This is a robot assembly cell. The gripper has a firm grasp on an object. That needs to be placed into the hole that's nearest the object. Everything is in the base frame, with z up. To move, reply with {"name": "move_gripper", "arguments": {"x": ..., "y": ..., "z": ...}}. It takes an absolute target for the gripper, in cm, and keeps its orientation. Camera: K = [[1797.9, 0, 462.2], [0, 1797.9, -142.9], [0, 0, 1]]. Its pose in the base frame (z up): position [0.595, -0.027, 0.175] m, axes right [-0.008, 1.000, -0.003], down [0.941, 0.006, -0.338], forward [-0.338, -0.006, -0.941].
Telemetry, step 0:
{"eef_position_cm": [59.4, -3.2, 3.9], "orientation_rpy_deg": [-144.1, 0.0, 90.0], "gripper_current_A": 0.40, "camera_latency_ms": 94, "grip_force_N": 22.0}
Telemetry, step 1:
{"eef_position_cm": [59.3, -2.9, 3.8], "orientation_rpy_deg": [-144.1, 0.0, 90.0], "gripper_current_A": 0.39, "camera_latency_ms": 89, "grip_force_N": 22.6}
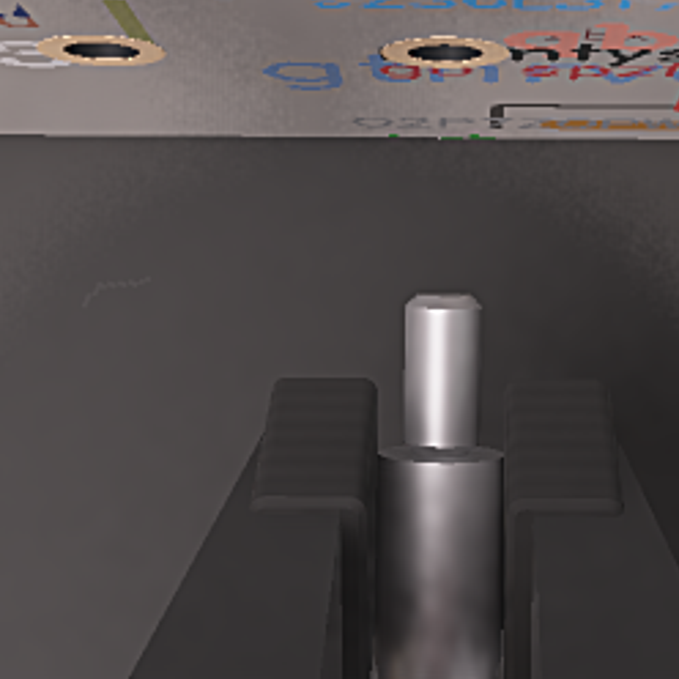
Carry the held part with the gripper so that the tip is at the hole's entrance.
{"name": "move_gripper", "arguments": {"x": 57.5, "y": -2.9, "z": 3.7}}
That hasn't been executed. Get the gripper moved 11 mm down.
{"name": "move_gripper", "arguments": {"x": 59.3, "y": -2.9, "z": 2.7}}
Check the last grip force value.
22.6 N
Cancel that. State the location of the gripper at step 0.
[59.4, -3.2, 3.9]
